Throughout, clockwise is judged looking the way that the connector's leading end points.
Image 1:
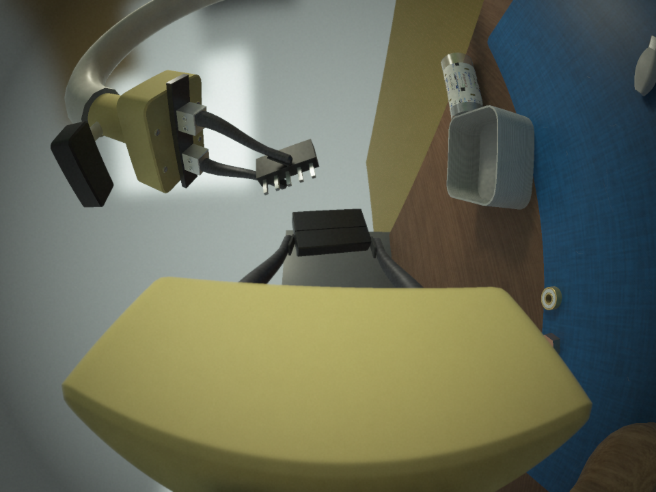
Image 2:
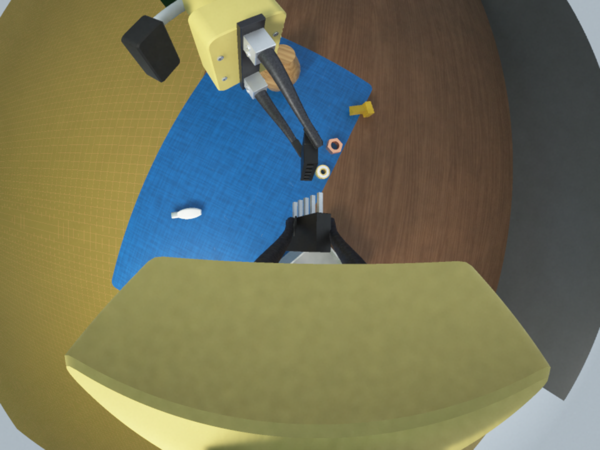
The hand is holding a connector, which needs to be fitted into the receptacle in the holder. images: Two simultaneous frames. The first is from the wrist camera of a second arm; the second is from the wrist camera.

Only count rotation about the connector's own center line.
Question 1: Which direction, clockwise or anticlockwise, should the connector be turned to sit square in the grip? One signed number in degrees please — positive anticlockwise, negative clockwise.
29
